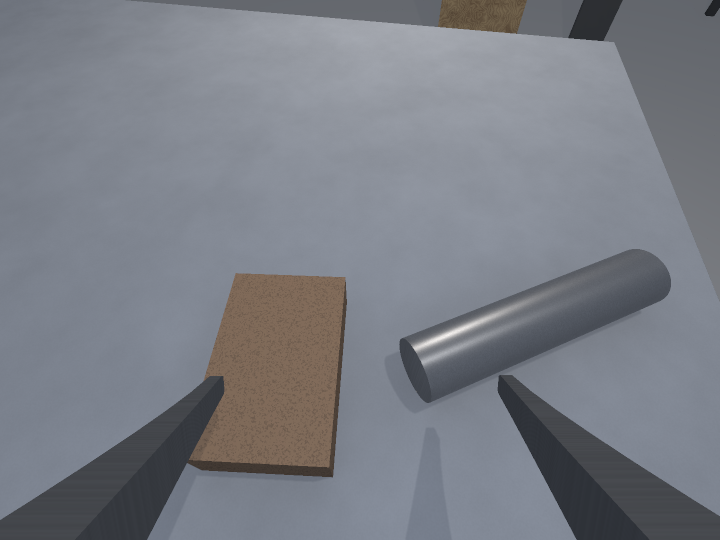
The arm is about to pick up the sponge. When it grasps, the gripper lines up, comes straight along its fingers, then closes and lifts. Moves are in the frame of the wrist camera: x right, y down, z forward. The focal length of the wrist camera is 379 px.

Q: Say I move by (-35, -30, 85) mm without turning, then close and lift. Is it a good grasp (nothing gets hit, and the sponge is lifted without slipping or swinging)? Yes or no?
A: Yes

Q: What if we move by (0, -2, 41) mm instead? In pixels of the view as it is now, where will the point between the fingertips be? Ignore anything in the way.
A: (360, 352)

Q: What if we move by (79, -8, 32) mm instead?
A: (534, 345)

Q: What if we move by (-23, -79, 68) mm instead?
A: (319, 203)

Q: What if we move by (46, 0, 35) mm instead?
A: (459, 360)
